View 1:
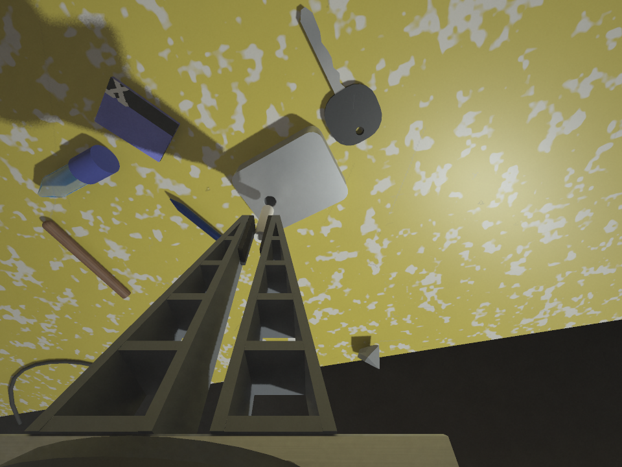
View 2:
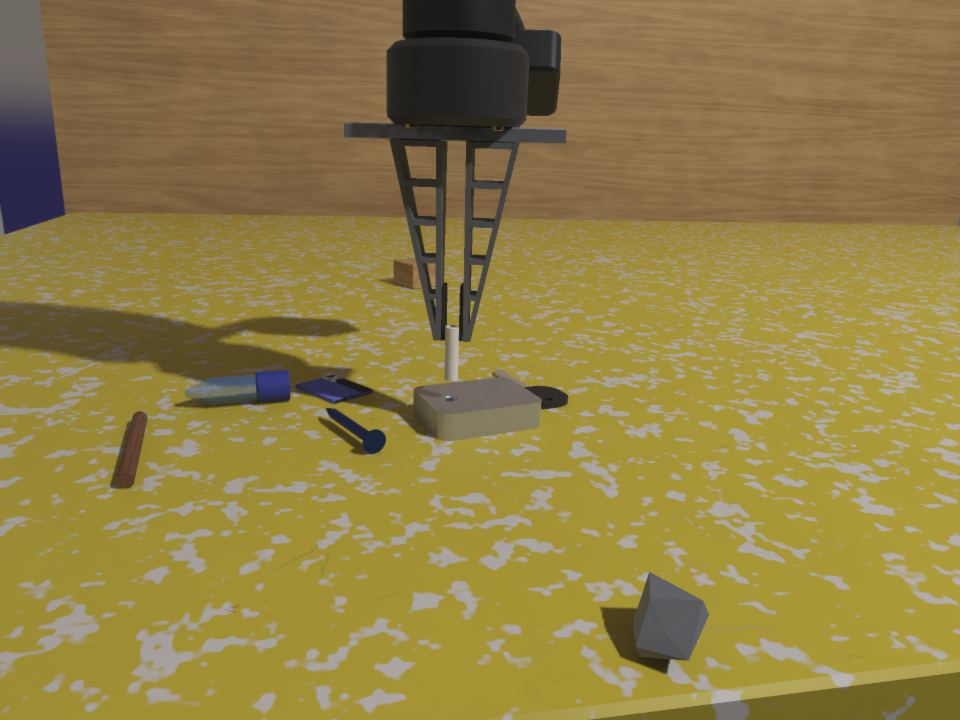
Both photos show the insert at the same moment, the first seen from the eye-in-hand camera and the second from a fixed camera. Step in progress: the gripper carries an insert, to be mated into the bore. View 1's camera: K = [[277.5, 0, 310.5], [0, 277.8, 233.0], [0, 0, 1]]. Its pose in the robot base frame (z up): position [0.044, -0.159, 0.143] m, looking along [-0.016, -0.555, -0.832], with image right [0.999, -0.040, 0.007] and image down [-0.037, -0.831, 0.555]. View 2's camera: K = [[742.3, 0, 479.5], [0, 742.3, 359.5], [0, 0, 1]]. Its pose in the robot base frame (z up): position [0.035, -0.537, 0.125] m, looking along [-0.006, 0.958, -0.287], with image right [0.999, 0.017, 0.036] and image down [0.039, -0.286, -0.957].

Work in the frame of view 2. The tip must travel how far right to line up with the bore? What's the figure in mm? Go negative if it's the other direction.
0.0

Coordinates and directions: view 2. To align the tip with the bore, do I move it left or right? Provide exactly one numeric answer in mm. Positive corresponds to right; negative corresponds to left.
0.0
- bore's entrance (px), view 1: [270, 201]
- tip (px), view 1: [267, 210]
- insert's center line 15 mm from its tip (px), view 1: [263, 226]
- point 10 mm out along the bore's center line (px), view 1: [267, 211]
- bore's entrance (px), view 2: [450, 399]
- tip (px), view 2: [451, 378]
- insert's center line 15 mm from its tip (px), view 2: [451, 346]
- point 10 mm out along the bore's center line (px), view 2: [451, 377]
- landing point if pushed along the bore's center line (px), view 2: [450, 398]
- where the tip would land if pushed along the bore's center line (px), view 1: [270, 201]
